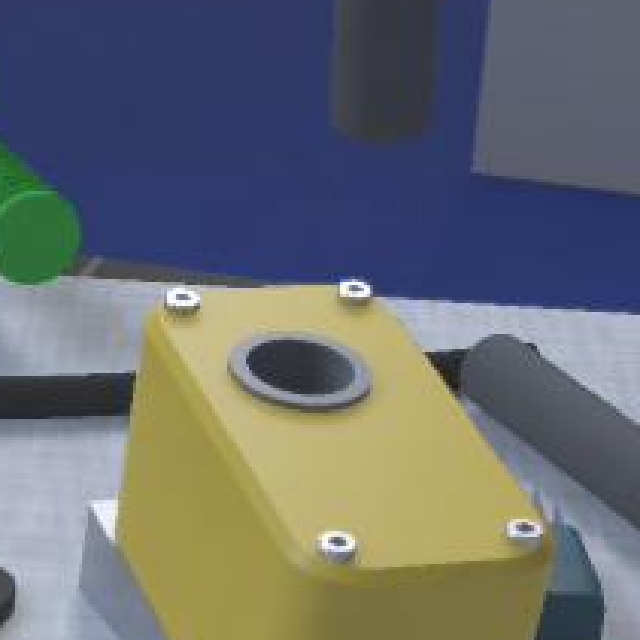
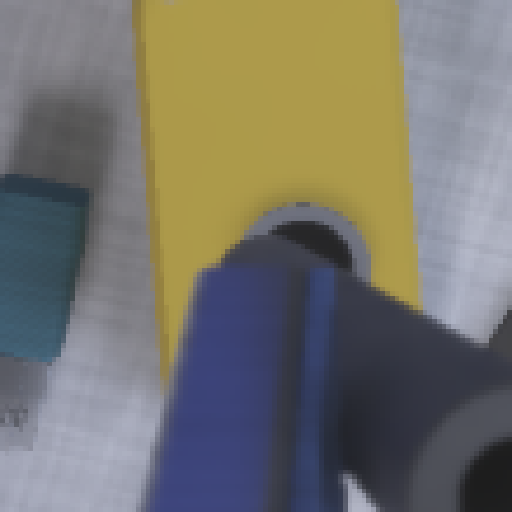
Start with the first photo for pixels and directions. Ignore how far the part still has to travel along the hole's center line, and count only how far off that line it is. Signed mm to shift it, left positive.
4 mm
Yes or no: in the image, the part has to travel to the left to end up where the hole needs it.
Yes
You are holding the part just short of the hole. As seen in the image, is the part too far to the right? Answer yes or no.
Yes
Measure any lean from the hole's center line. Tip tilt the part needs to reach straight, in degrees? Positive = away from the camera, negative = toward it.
-3°
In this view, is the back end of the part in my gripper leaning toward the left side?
Yes
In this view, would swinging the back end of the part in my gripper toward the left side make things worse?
Yes
